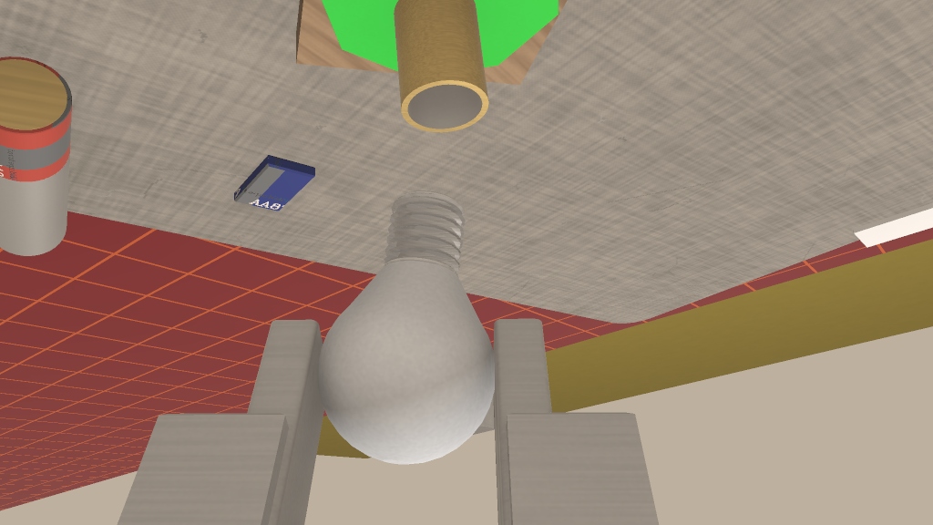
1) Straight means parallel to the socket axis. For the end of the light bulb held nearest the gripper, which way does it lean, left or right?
left
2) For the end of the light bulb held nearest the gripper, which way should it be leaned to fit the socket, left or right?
right
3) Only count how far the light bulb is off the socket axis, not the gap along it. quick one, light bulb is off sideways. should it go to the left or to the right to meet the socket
to the right
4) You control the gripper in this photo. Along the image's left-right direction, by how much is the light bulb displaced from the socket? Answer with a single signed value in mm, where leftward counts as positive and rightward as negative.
+4.9 mm
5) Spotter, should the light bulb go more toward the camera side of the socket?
No
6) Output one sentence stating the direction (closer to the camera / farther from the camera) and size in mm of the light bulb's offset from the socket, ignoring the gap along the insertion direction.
The light bulb is 1.6 mm closer to the camera.
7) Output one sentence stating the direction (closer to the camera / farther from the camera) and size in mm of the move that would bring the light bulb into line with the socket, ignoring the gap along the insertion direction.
Move it 1.6 mm farther from the camera.
